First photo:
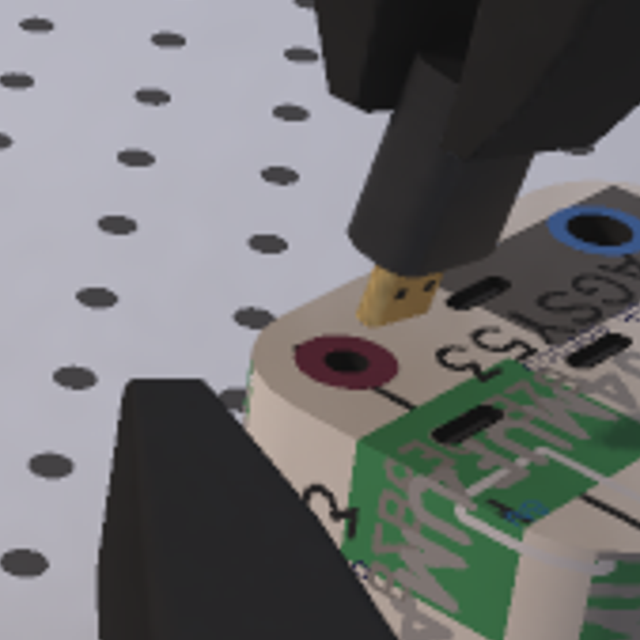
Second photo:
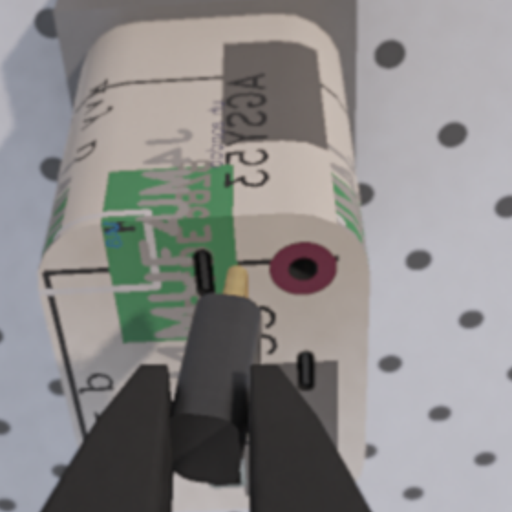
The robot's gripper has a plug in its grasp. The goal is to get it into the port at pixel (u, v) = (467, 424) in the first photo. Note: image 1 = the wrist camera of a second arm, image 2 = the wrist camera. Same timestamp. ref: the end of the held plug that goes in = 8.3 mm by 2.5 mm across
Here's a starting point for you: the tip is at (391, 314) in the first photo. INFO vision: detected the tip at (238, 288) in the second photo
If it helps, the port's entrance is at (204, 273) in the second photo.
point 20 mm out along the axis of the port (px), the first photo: (502, 222)
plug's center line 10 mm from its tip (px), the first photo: (431, 215)
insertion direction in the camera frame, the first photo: [-0.03, 0.85, 0.53]
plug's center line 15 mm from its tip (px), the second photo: (218, 382)
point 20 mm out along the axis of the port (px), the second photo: (200, 376)
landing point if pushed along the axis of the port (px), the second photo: (238, 233)
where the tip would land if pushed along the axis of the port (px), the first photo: (374, 425)
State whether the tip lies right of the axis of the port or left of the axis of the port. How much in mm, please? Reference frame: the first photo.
7.8 mm left
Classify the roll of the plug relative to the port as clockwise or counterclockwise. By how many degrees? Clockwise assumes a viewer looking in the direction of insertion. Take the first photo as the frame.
3.7° clockwise
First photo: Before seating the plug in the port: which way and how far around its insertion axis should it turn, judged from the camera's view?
counterclockwise 3.7°
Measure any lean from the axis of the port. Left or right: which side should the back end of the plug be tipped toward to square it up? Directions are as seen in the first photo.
Left
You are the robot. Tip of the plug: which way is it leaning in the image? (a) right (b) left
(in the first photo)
b
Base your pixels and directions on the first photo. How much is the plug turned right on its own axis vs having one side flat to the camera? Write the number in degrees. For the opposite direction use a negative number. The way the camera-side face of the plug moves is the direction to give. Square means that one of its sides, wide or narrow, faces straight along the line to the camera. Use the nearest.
-31.6
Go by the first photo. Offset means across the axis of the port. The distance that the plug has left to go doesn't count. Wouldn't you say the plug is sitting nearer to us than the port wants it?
Yes
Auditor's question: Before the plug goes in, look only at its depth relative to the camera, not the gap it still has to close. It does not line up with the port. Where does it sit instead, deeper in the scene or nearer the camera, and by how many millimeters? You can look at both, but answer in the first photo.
Nearer the camera, 2.6 mm
